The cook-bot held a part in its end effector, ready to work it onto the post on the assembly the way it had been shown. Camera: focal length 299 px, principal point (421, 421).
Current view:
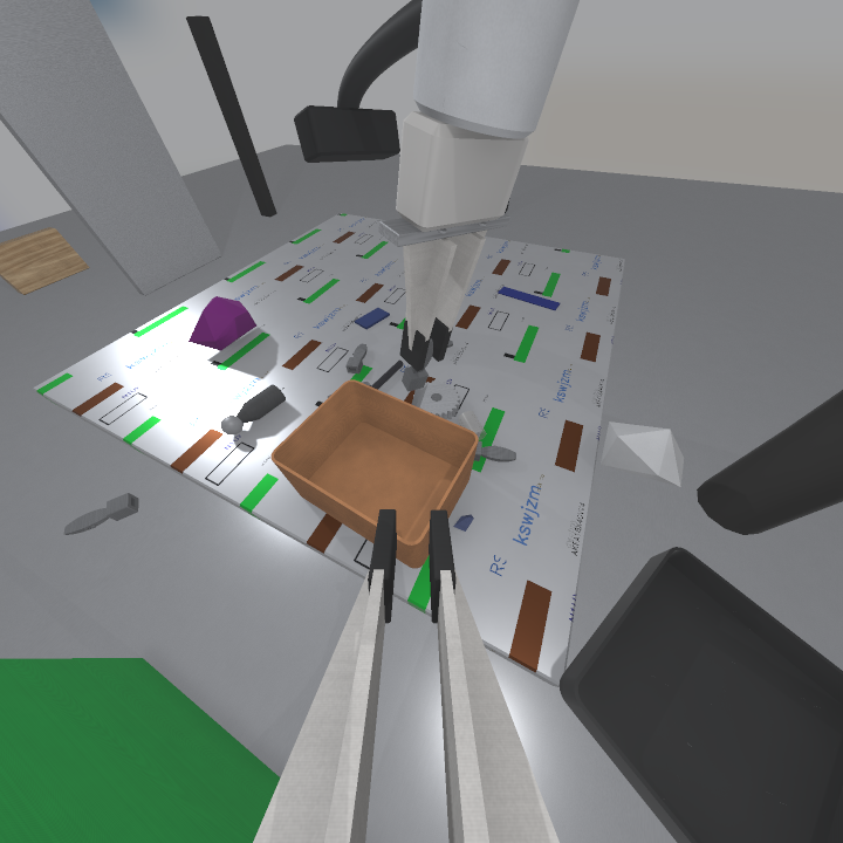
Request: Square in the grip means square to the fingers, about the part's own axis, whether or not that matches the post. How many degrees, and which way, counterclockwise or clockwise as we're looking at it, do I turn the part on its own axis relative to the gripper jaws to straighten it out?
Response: 12 degrees counterclockwise

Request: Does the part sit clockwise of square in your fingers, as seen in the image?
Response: Yes

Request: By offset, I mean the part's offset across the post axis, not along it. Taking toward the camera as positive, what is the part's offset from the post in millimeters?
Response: 4 mm

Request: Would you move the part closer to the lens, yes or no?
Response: No

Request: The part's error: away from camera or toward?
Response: Toward the camera.

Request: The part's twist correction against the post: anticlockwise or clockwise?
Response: The twist correction is anticlockwise.

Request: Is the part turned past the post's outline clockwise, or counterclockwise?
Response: clockwise

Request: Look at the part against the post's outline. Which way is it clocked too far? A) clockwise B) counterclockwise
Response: A

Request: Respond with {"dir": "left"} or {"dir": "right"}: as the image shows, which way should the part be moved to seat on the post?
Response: {"dir": "right"}

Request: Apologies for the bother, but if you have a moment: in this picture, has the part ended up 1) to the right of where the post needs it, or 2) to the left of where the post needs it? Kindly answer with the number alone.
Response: 2

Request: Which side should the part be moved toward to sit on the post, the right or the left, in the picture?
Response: right
